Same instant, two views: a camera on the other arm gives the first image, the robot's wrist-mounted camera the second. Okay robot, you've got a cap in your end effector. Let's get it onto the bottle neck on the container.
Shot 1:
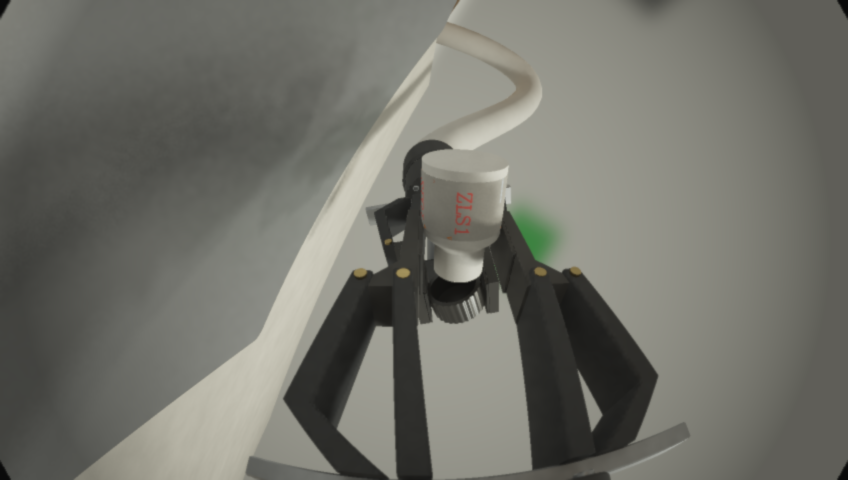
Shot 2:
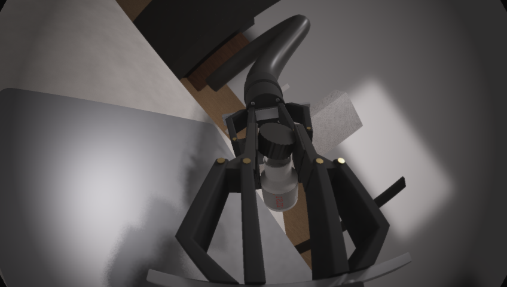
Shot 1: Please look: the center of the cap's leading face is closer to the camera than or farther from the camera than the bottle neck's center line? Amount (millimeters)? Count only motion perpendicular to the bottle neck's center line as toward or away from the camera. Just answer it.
0.6 mm farther

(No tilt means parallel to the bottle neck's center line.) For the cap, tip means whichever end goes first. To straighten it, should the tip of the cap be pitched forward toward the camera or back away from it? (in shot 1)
The tip should be pitched back away from the camera.

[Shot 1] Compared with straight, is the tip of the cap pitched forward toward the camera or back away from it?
The tip is pitched forward toward the camera.

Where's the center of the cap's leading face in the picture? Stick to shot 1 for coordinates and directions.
(452, 285)

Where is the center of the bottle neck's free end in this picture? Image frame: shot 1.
(457, 267)

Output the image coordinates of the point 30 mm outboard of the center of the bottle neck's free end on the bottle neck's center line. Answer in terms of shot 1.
(454, 309)

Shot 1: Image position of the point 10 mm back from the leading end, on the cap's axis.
(457, 297)

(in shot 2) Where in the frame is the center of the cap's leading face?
(274, 147)

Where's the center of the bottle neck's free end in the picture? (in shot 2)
(277, 158)

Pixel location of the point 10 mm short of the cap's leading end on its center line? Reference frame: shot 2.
(276, 137)

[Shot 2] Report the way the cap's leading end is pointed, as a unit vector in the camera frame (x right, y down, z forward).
[-0.17, 0.79, 0.59]

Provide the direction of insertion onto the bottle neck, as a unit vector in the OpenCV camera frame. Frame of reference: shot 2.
[0.15, 0.82, 0.56]

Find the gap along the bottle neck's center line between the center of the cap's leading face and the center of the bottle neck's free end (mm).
12.3

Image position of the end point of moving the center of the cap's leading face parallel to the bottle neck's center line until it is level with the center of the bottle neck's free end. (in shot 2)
(275, 159)

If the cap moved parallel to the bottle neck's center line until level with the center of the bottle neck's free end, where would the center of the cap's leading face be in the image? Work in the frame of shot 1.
(454, 266)
